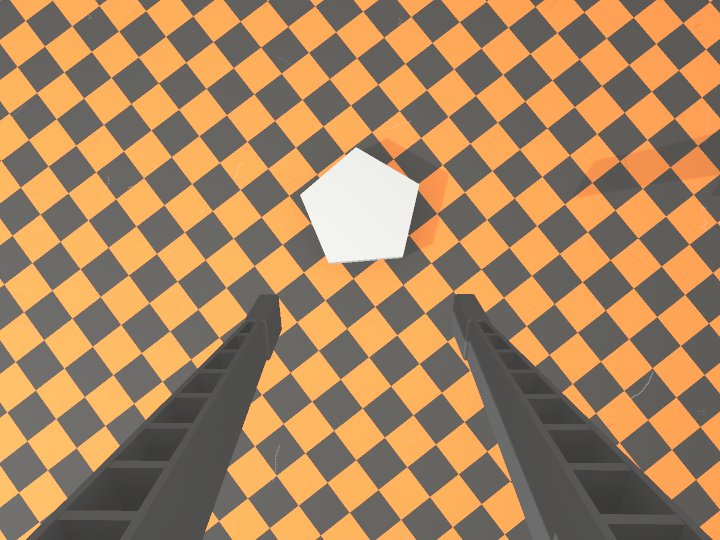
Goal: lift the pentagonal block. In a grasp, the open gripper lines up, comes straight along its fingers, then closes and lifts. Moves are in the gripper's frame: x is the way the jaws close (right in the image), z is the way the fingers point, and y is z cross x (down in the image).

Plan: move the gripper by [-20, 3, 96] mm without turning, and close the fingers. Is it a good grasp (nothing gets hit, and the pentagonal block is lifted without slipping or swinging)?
No

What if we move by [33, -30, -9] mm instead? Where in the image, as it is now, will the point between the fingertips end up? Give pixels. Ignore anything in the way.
[465, 244]

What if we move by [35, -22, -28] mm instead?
[486, 290]

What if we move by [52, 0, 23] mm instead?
[484, 287]

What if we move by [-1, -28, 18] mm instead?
[364, 230]

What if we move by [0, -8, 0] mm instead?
[366, 294]

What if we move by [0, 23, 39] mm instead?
[366, 315]

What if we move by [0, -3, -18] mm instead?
[366, 328]
